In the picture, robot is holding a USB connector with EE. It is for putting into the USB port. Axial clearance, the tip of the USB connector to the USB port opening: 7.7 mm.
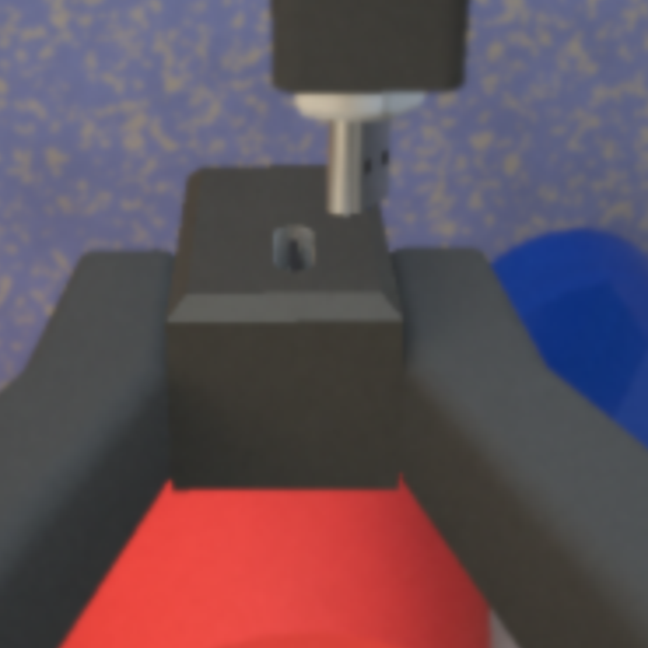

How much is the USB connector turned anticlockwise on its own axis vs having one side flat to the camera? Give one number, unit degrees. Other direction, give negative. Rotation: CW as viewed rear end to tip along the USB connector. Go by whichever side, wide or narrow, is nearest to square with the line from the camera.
-20

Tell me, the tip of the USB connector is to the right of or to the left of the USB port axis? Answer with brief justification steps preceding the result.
Tip at (358, 205), USB port at (294, 247)
Gap along the axis ≈ 7.7 mm
Pushed straight in, it lands at (357, 304)
Its miss has a component of 63.4 px to the right
Scale that way ≈ 13.03 px/mm
Offset = 63.4 / 13.03 = 4.9 mm
Final answer: Right

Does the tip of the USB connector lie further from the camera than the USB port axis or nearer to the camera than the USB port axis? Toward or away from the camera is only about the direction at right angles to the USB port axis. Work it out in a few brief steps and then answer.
Tip at (358, 205), USB port at (294, 247)
Gap along the axis ≈ 7.7 mm
Pushed straight in, it lands at (357, 304)
Its miss has a component of 56.0 px nearer to the camera
Scale that way ≈ 5.42 px/mm
Offset = 56.0 / 5.42 = 10.3 mm
Final answer: Nearer

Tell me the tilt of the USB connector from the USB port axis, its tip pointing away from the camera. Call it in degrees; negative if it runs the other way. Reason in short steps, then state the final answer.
If it were straight, the USB connector would be seen about 68° from end-on
It's seen about 77° from end-on
Its rear end leans 77 - 68 = 9° further from the camera, so its tip points nearer to the camera
Final answer: -9

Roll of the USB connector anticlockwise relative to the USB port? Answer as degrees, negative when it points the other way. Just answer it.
-24
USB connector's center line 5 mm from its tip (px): (360, 137)
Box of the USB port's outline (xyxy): [273, 226, 315, 270]
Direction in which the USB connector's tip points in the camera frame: [-0.02, 0.99, 0.17]
